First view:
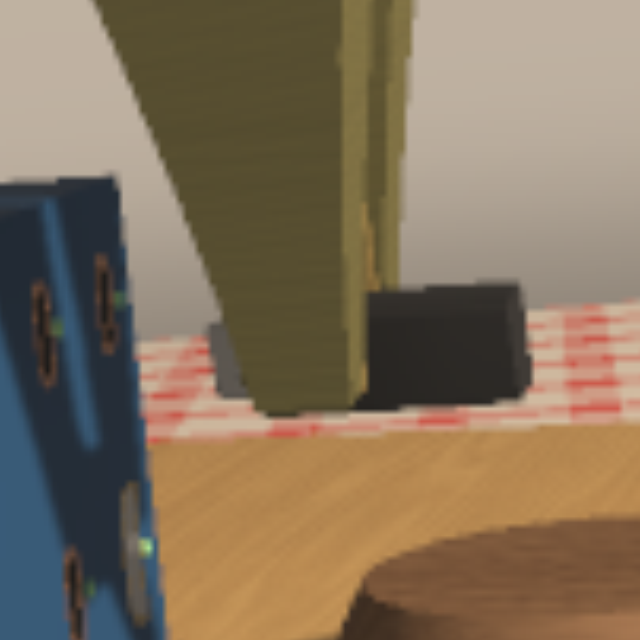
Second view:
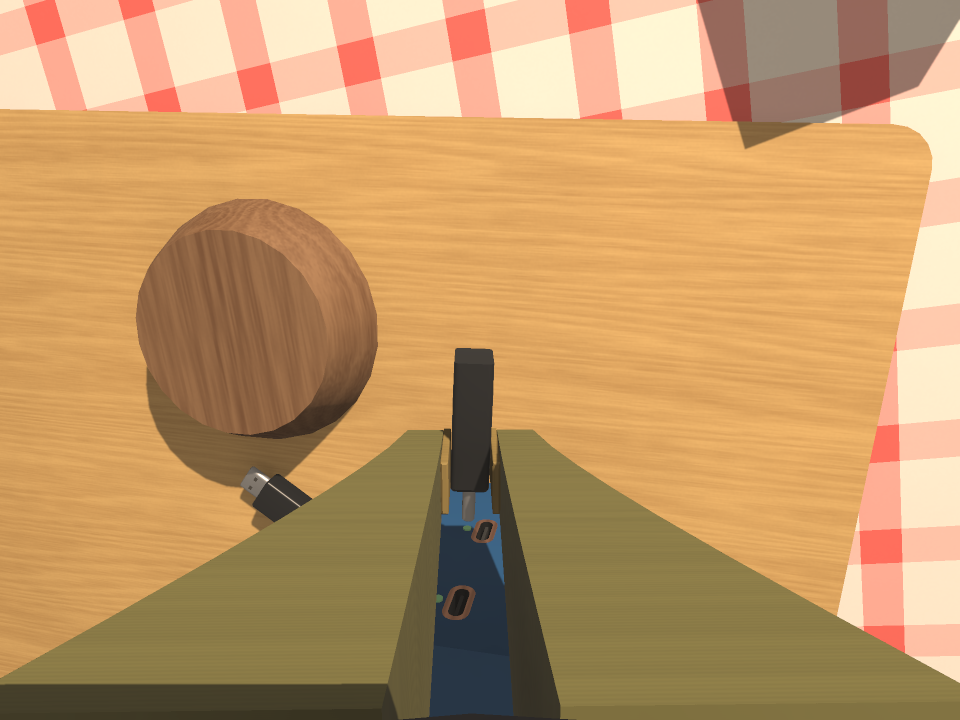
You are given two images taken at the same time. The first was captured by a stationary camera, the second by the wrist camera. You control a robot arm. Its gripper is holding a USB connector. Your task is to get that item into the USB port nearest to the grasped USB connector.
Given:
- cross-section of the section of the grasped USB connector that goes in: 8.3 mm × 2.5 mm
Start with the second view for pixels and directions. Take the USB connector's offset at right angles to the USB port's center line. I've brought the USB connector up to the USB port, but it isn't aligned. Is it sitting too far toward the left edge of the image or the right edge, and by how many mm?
The right edge, 1.7 mm
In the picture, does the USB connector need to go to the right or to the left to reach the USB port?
It needs to go to the left.
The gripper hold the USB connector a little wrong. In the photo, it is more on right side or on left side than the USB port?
Right side
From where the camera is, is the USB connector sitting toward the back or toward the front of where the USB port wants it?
back
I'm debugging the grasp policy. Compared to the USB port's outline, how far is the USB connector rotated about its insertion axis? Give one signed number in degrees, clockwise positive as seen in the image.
-12°
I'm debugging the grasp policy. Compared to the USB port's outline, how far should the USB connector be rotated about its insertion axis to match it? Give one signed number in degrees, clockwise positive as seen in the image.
12°
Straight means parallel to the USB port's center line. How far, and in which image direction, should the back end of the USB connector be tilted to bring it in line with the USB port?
2° to the left
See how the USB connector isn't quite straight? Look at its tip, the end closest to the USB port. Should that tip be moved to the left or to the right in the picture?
Right
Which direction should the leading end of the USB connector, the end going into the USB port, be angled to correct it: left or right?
right
